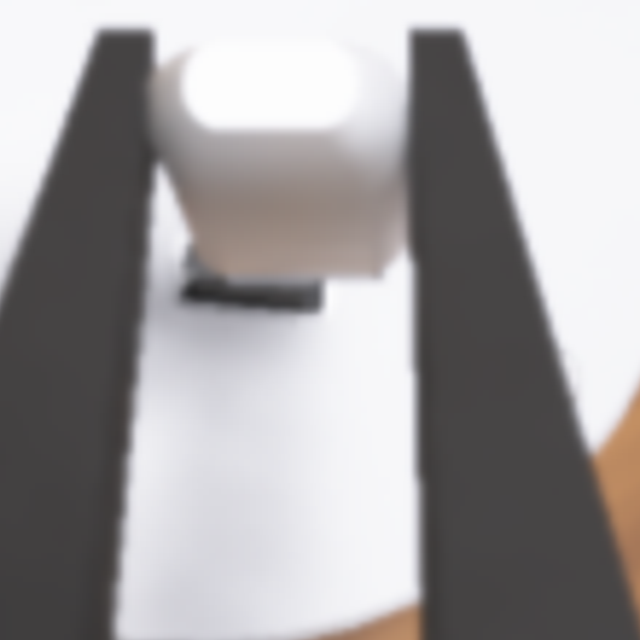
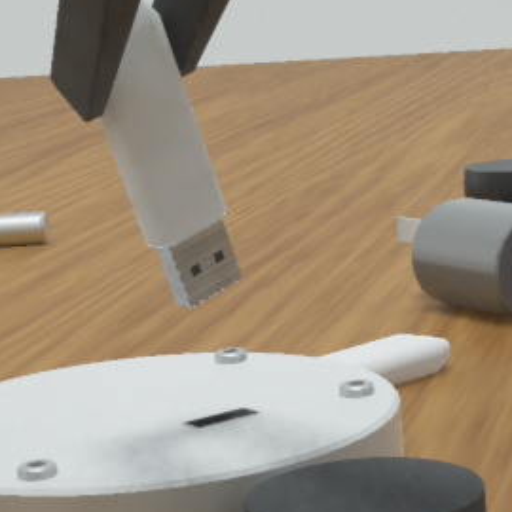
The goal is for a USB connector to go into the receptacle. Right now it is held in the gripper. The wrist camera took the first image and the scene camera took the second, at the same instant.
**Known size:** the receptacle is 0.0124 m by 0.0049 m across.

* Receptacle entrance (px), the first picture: (253, 278)
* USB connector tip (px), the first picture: (307, 254)
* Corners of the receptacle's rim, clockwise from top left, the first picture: (183, 241), (327, 258), (323, 316), (178, 299)
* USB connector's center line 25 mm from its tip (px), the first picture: (292, 186)
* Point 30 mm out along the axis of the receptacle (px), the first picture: (345, 214)
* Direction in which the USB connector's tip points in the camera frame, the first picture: [0.03, 0.25, 0.97]
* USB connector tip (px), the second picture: (210, 291)
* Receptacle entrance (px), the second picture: (221, 417)
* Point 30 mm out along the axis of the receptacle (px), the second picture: (205, 251)
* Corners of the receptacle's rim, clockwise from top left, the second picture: (184, 423), (243, 408), (258, 412), (198, 427)
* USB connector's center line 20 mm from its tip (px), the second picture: (172, 186)
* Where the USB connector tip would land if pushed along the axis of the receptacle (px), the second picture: (222, 421)
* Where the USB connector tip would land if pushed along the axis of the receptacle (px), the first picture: (238, 301)
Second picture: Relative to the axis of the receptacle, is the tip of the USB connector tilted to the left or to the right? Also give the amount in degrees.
14° right
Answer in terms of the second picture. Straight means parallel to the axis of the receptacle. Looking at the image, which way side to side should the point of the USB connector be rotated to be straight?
Left
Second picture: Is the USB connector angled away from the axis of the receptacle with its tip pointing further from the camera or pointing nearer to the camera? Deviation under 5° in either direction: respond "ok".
Further
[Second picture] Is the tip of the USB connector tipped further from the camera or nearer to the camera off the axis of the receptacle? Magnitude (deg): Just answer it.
9° further
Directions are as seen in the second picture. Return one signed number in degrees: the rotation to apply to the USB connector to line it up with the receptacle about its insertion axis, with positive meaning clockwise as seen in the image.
4
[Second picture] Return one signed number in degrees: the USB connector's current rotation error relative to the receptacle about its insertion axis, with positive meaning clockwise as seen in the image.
-4
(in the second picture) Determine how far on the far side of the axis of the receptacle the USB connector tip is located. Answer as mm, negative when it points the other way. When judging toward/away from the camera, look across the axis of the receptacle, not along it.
-2
